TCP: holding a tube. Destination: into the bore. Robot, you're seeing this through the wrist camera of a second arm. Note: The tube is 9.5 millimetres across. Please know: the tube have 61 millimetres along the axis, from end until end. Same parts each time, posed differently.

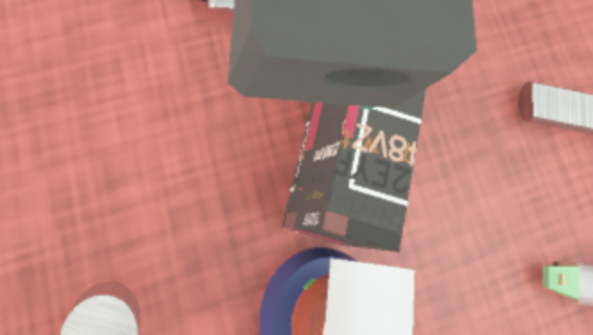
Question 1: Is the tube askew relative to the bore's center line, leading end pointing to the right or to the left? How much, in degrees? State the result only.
right, 4°
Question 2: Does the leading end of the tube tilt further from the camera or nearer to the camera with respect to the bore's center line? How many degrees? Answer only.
further, 1°

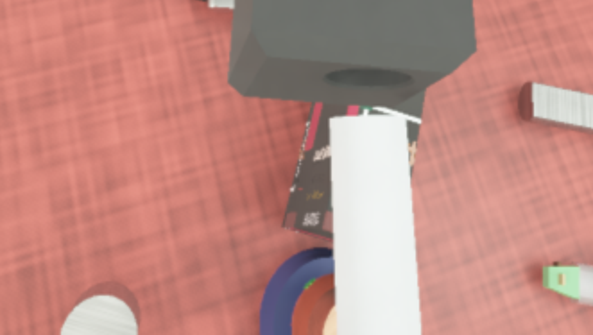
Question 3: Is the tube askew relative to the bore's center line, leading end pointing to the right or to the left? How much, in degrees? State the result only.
left, 3°
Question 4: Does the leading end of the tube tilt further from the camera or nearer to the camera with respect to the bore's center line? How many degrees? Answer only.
nearer, 7°

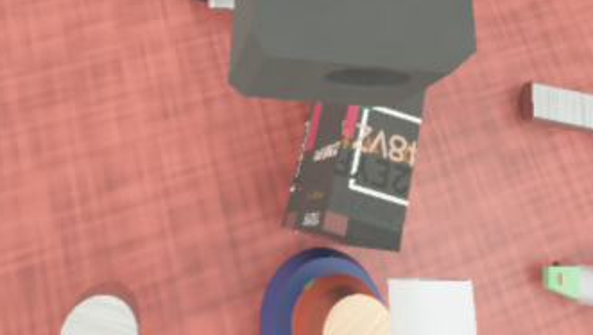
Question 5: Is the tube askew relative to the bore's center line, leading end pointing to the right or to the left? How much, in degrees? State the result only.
left, 2°
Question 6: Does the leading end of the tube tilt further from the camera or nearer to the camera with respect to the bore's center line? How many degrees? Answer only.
nearer, 1°
